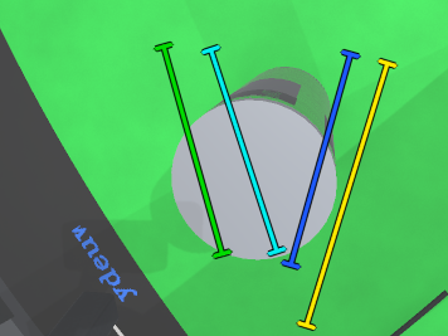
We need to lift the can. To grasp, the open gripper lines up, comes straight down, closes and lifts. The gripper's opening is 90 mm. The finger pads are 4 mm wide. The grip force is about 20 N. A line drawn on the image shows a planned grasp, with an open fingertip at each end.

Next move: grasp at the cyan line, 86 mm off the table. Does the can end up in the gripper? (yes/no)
yes
